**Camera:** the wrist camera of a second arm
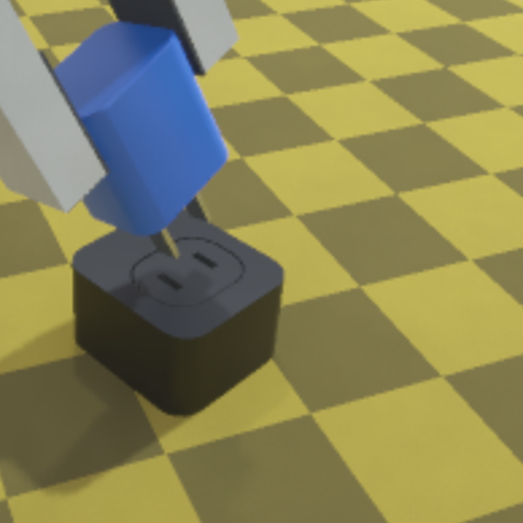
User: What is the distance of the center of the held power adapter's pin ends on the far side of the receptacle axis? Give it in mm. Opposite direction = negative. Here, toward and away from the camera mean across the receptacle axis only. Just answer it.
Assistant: 0.5
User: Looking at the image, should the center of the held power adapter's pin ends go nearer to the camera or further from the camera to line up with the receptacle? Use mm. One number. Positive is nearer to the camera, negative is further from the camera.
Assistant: 0.5
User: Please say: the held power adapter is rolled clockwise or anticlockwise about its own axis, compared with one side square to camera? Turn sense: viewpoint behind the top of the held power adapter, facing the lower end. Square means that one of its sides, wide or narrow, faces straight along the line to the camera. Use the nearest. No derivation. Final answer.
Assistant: anticlockwise
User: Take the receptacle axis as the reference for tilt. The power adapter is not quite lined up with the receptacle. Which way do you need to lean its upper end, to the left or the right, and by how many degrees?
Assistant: To the right, 23°
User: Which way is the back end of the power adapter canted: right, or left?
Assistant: It's canted left.
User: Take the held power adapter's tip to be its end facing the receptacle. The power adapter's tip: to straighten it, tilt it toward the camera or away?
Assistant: Toward, by 9°.
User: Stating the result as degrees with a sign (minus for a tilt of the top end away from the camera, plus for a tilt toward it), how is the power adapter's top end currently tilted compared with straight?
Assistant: +9°
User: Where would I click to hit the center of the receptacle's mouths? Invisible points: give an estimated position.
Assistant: (187, 270)
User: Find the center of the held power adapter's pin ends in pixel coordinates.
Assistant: (185, 236)
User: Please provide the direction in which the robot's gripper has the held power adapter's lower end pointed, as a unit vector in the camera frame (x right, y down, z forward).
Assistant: [0.41, 0.71, 0.57]
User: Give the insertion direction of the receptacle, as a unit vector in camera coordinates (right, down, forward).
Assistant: [0.01, 0.84, 0.55]
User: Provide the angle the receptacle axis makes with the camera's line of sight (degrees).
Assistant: 52 degrees
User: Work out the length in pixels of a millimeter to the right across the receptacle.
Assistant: 4.0
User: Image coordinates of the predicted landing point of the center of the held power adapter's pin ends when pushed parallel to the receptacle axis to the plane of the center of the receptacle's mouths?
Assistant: (184, 269)
